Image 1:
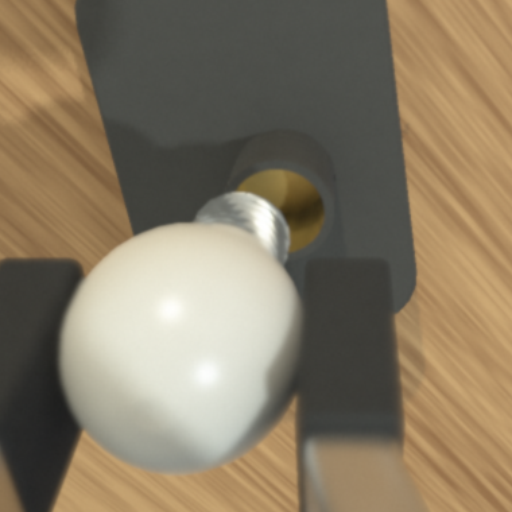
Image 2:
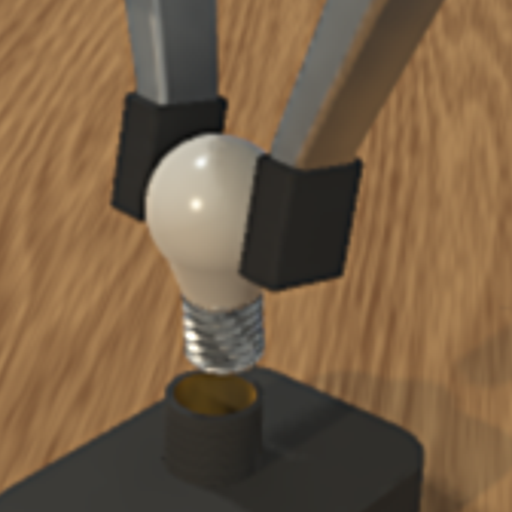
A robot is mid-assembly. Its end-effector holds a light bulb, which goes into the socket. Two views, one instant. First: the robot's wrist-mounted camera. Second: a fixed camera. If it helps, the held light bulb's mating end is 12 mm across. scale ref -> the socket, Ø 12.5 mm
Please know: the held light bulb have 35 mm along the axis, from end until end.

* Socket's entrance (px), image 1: [277, 212]
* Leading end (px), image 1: [241, 237]
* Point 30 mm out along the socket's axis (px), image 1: [250, 359]
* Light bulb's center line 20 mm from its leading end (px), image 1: [202, 315]
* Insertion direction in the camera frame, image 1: [0.00, -0.36, 0.93]
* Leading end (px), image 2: [225, 351]
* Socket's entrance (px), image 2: [214, 393]
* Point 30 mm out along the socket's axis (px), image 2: [221, 213]
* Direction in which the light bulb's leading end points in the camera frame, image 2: [-0.02, 0.84, 0.55]
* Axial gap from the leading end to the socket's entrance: 9.3 mm
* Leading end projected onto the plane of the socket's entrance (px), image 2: [222, 405]
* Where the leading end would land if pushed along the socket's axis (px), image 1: [251, 202]
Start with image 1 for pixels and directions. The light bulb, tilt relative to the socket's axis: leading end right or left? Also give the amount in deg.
4° right
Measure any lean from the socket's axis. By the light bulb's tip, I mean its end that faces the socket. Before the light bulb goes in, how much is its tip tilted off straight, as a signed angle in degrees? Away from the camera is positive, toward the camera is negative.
+7°
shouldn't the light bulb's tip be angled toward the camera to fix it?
yes
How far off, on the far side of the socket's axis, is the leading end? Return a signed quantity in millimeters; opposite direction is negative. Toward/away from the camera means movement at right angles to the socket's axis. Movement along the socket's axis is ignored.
-0.6
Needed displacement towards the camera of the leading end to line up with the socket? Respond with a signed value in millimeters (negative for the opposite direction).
-0.6
